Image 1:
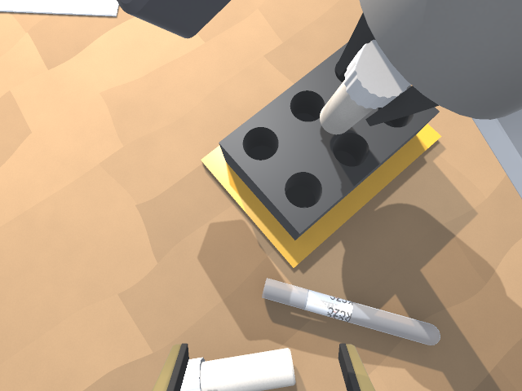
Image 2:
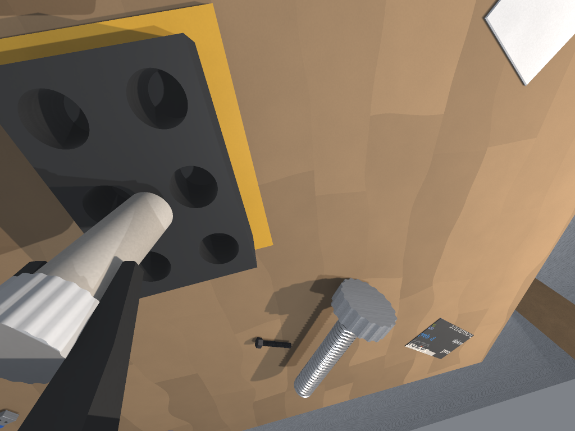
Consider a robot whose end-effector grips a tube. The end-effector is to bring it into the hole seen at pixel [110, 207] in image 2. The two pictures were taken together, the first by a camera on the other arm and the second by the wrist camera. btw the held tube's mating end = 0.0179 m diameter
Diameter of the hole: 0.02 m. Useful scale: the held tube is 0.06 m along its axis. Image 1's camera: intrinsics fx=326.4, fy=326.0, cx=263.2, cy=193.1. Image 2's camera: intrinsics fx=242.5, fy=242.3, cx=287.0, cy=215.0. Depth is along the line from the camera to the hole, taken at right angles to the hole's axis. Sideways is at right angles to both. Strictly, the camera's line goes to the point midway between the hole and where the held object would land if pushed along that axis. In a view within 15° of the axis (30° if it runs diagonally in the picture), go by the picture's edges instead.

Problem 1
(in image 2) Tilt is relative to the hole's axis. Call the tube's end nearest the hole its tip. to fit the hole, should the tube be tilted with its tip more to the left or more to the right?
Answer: left
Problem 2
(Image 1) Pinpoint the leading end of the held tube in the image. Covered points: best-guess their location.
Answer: [335, 118]
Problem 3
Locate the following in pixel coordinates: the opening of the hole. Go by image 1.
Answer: [350, 149]
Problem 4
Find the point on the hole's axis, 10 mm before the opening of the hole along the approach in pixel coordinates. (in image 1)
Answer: [355, 141]
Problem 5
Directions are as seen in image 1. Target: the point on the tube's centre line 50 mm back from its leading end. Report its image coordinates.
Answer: [373, 79]
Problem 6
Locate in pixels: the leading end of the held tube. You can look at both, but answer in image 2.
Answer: [151, 210]
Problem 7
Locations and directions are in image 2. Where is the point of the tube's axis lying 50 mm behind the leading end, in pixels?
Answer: [48, 314]
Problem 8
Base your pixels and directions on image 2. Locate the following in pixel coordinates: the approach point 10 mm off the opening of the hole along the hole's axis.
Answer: [100, 219]
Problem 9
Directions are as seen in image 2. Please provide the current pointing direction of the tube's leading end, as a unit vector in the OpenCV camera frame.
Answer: [0.00, -0.51, 0.86]
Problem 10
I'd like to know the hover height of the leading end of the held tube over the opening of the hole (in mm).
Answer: 6.3 mm
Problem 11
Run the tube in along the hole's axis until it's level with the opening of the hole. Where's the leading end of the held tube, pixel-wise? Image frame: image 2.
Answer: [155, 203]
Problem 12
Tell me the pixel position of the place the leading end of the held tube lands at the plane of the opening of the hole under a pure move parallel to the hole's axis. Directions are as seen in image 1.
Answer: [333, 124]
